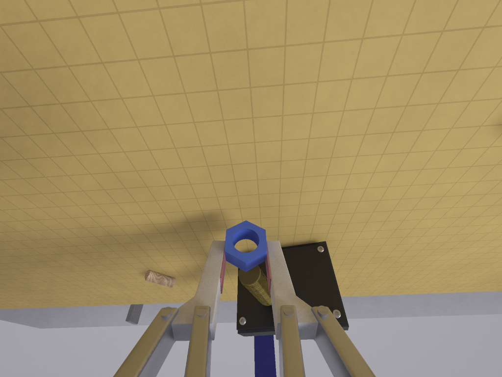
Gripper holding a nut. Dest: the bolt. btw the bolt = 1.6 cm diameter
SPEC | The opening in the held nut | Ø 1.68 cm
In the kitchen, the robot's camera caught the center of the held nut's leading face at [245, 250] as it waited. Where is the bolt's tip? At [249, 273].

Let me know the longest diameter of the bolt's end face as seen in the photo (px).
23
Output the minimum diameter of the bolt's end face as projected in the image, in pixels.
20
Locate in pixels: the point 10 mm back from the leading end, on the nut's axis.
[245, 242]
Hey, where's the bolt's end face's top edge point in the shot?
[249, 262]
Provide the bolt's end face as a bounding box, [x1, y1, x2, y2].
[238, 262, 259, 284]
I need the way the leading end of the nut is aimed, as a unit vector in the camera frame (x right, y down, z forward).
[-0.02, 0.68, 0.73]
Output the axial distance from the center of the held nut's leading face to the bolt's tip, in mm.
8
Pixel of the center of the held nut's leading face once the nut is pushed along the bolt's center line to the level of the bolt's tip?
[249, 255]
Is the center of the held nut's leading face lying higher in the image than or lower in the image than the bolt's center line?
higher
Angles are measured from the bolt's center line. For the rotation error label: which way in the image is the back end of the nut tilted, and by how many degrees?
Right, 17°
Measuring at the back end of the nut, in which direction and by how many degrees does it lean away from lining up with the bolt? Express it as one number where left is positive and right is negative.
-17°
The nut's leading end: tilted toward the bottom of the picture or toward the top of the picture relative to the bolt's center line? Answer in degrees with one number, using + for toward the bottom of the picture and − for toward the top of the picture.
1
